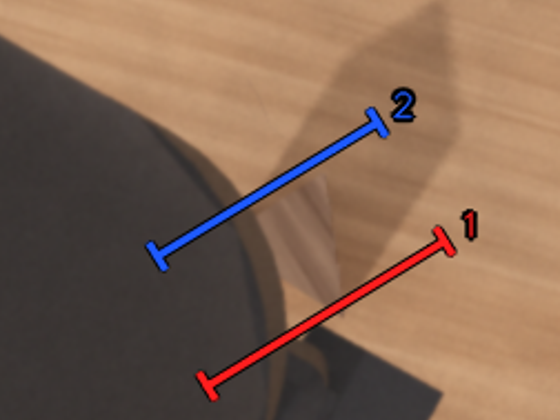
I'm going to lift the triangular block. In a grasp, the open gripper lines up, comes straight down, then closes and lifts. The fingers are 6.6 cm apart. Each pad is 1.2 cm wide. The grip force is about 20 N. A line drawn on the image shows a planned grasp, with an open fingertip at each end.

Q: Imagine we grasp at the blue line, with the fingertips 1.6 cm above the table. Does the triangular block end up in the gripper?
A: Yes
